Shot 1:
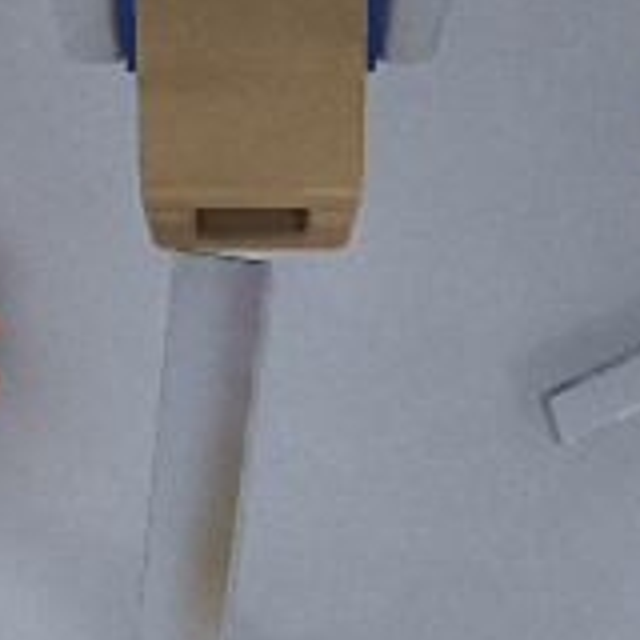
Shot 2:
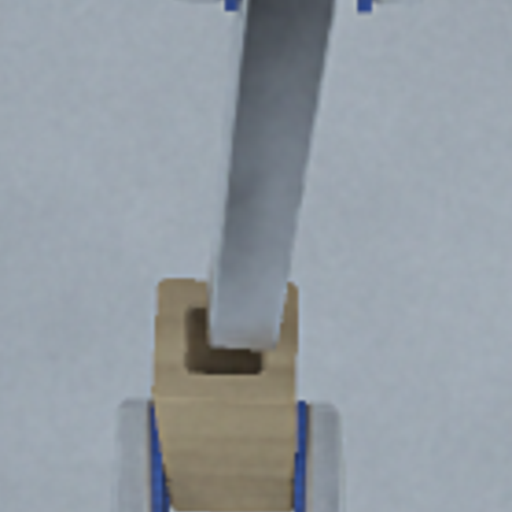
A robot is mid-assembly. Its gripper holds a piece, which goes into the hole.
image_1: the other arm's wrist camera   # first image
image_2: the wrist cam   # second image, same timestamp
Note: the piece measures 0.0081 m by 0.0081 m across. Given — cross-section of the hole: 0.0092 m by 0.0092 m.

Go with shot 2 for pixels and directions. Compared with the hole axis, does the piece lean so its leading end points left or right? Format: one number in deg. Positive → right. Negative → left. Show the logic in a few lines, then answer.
Leading end at (241, 320)
30 mm back along its center line: (273, 82)
If it were straight, that would be at (229, 79)
The difference has a component of 43.9 px right
At about 10.76 px/mm, that's 43.9 / 10.76 = 4.1 mm
Its tail end leans asin(4.1 / 30) = 8° that way, so its leading end points left
Answer: -8

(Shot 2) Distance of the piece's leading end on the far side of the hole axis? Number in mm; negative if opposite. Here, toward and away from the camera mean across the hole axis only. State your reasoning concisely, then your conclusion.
Shot 2: leading end at (241, 320), hole at (225, 338)
Shot 1: leading end at (227, 267), hole at (250, 224)
Let g be the gap along the axis, d the offset away from shot 2's camera, and s the offset to the right in shot 2
s ≈ 1.9 mm
In shot 2 it looks 1.8 mm out along the axis: 0.65 g + 0.76 d - 0.01 s = 1.8
In shot 1 it looks 2.9 mm out along the axis: 0.98 g + 0.22 d + 0.02 s = 2.9
Solving: g = 2.9 mm, d = -0.1 mm
Answer: -0.1

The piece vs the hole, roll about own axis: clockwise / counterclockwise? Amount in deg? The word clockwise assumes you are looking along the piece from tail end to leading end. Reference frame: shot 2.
3° counterclockwise

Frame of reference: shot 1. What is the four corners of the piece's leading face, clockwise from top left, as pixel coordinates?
(173, 247), (273, 262), (276, 285), (183, 271)

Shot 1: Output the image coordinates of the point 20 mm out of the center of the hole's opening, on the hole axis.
(250, 492)

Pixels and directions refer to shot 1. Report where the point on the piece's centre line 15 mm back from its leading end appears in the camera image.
(204, 465)

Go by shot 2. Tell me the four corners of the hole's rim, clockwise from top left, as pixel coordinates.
(188, 304), (265, 306), (263, 372), (185, 370)

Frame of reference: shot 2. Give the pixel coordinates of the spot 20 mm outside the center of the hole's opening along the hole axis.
(216, 197)

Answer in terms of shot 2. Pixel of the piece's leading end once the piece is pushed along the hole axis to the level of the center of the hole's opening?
(242, 338)

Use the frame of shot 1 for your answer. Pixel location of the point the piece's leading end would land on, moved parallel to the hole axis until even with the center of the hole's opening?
(226, 224)

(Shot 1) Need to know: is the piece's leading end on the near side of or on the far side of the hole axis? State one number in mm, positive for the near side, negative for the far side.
0.0
